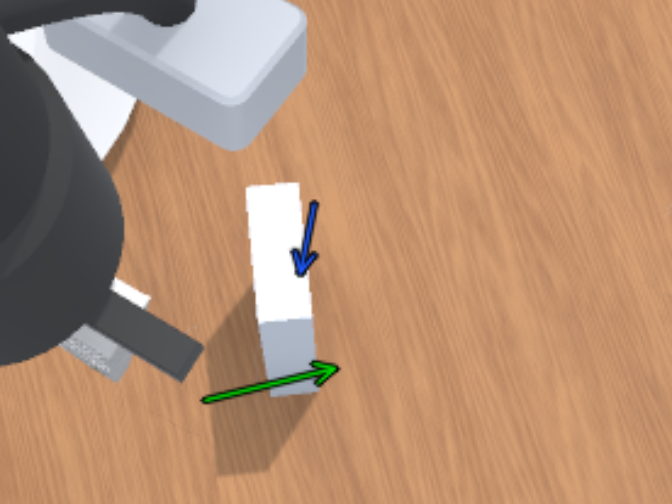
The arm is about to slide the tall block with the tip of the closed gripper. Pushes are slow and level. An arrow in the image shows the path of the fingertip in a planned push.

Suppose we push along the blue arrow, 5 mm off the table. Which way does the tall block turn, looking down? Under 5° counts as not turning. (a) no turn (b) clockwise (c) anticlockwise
a
